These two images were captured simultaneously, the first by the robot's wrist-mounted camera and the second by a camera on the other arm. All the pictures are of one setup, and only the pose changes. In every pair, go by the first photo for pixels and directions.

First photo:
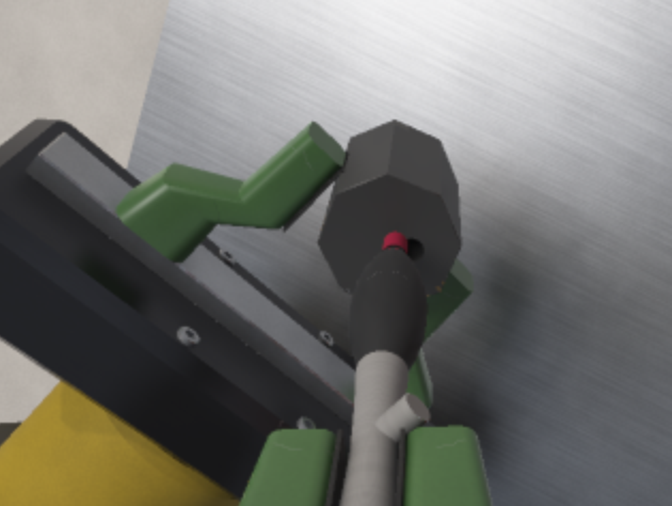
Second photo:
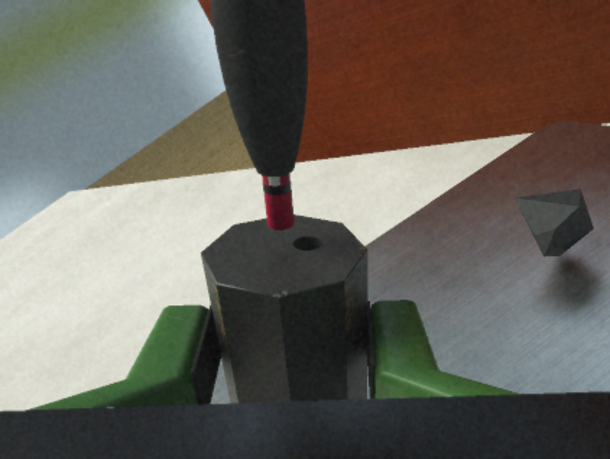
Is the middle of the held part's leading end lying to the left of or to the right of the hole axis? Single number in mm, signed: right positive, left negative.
-3.5
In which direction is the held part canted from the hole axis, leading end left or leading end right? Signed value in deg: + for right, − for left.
0.0
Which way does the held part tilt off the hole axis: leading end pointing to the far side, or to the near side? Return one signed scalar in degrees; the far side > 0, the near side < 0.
+0.5
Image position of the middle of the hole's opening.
(411,250)

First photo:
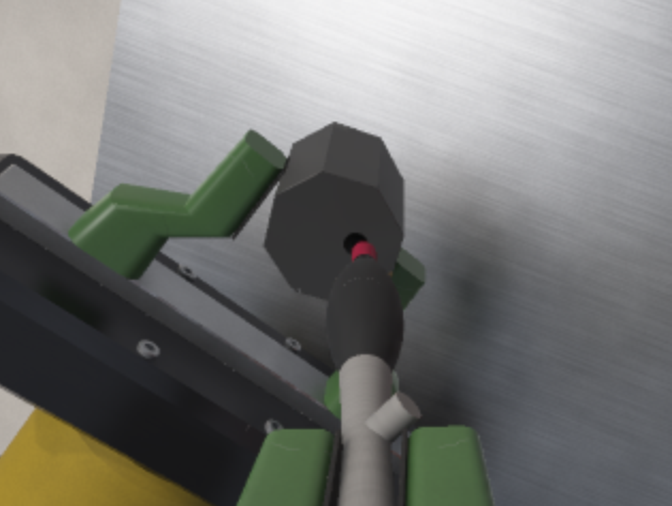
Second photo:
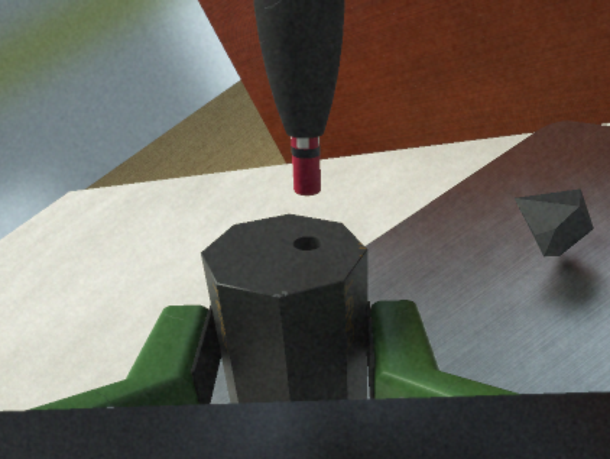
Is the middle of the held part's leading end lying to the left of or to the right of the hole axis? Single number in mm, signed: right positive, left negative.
+1.9
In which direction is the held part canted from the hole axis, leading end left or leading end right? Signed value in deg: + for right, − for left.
-2.1
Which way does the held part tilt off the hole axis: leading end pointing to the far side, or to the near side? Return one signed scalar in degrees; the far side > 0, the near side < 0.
+1.2
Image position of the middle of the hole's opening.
(356,244)
